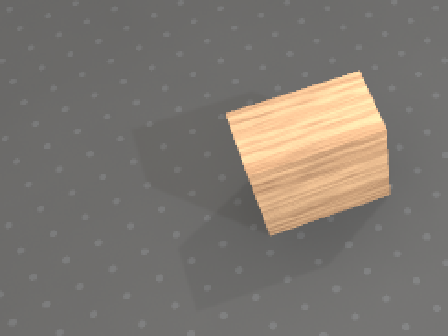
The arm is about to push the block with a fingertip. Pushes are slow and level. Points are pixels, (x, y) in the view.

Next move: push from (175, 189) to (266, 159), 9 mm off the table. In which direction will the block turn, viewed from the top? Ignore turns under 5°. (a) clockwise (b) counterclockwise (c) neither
a
